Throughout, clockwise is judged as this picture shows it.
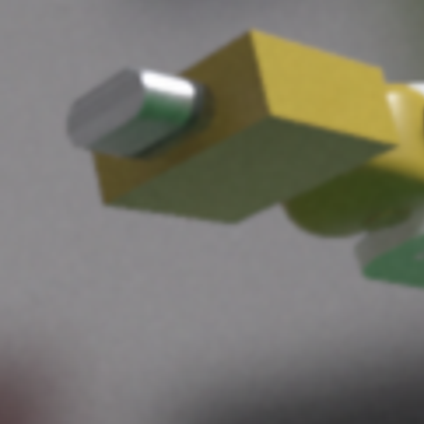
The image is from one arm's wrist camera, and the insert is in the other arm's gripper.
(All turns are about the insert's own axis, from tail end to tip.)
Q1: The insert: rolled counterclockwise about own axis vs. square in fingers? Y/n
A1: no
